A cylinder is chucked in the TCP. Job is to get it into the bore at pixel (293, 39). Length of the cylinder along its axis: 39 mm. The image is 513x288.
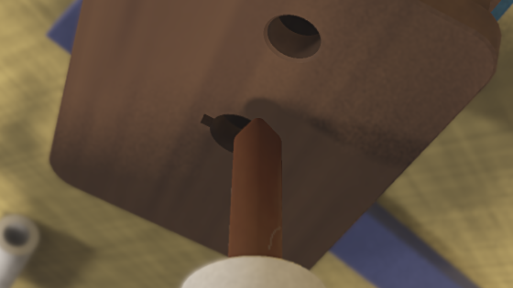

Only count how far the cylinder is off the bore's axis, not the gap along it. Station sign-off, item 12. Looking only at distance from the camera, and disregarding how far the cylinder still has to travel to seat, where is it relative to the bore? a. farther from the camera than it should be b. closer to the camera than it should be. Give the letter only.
a

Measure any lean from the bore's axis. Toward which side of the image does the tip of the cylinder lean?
Left

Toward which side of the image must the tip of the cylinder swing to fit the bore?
Right

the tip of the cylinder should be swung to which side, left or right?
right

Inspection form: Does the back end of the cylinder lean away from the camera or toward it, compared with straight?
The back end leans 5.6° toward the camera.
